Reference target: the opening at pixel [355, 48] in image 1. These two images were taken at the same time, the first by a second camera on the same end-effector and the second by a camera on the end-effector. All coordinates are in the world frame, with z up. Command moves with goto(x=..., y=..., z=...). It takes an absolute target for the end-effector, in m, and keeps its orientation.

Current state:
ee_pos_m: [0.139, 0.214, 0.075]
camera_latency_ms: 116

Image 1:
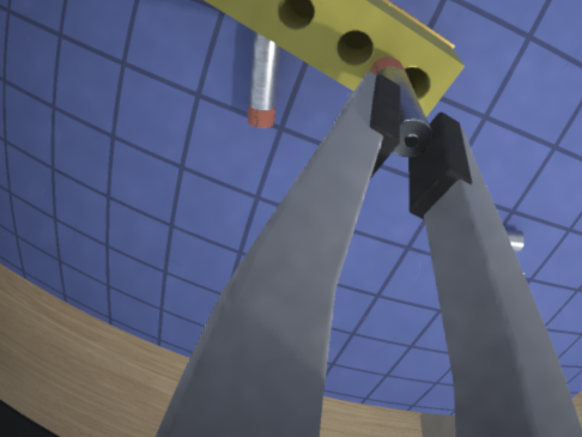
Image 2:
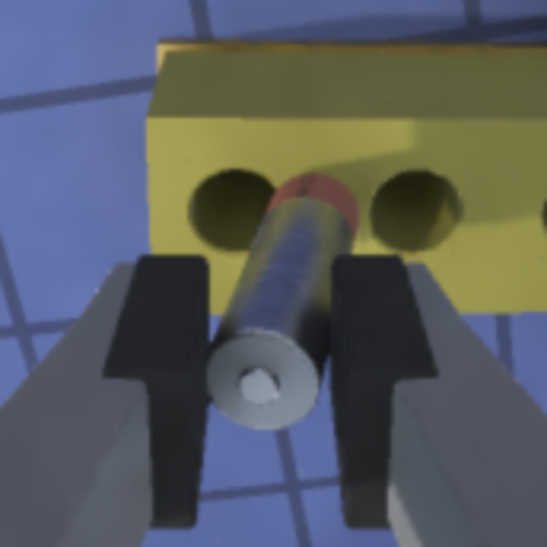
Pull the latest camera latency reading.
116 ms

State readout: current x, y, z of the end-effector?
[0.139, 0.214, 0.075]
